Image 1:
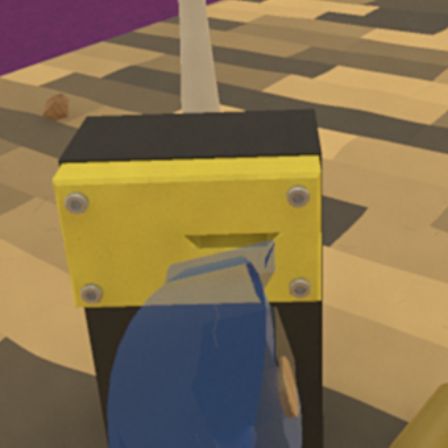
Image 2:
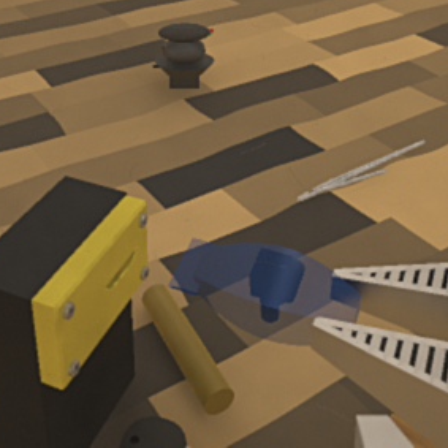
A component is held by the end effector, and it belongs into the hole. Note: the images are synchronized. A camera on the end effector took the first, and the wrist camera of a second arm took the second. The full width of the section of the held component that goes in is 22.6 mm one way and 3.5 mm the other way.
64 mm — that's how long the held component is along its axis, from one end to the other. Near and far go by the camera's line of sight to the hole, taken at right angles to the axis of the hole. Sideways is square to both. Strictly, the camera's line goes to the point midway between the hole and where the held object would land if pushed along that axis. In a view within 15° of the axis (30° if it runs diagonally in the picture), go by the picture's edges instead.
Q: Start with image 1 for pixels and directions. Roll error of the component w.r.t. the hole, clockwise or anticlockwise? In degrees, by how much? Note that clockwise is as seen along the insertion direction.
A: 14 deg anticlockwise
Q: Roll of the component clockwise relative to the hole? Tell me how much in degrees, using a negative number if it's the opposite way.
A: -14
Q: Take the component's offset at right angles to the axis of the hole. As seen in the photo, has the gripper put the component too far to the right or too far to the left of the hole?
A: It has put it too far to the left.
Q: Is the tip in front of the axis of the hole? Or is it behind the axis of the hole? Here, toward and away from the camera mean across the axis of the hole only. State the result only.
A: In front
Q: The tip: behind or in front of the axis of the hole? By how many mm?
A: 11.9 mm in front
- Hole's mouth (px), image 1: [232, 242]
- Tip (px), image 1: [223, 258]
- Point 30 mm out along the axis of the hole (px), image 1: [225, 323]
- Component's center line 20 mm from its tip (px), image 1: [217, 323]
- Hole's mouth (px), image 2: [121, 271]
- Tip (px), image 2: [180, 264]
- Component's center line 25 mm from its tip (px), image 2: [245, 284]
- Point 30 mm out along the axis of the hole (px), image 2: [194, 294]
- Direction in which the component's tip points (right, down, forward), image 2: [-0.92, -0.18, 0.35]
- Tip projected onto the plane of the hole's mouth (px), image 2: [120, 246]
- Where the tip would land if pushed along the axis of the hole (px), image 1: [230, 199]
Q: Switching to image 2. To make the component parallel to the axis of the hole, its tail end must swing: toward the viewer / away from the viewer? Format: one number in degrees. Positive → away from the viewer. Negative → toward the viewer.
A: 0
